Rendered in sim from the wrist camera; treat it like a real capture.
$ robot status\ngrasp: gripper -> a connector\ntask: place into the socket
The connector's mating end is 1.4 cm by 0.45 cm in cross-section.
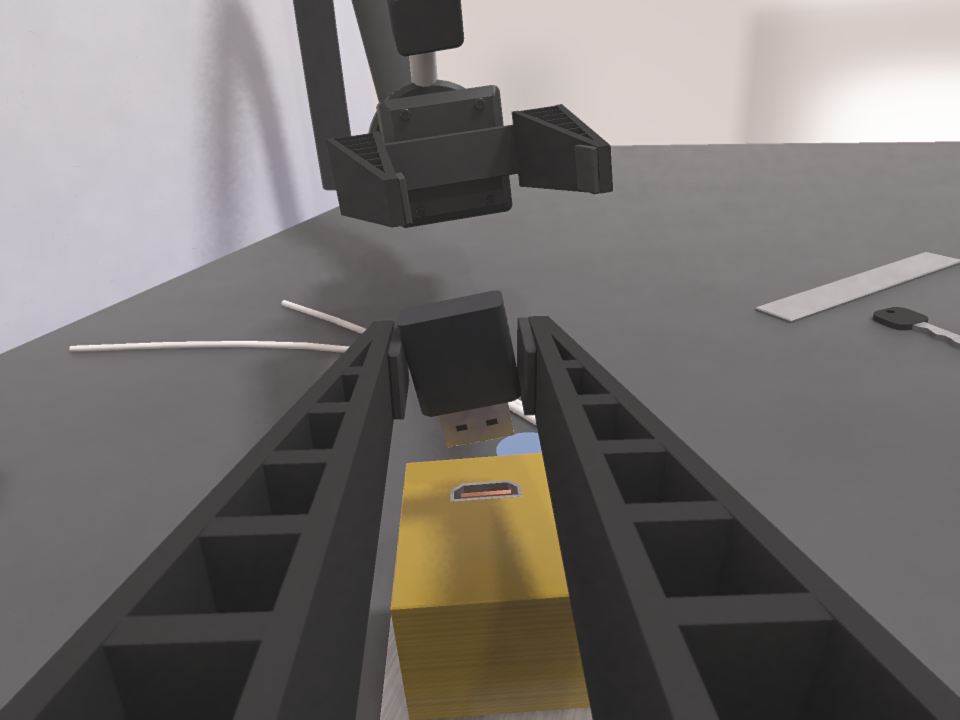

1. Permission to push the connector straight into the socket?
Not yet. Tilt the connector's top 7° to the right and 2° further from the camera, pivoting on its bottom. Shift the connector 4.4 mm further from the camera. Then push it straight in.
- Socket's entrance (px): (485, 490)
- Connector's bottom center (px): (480, 435)
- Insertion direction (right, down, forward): [0.08, 0.90, 0.44]
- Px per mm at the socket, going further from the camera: 2.7
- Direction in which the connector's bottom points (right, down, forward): [0.20, 0.86, 0.46]
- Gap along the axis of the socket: 17.1 mm
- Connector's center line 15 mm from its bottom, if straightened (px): (475, 371)
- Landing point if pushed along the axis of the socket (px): (485, 502)
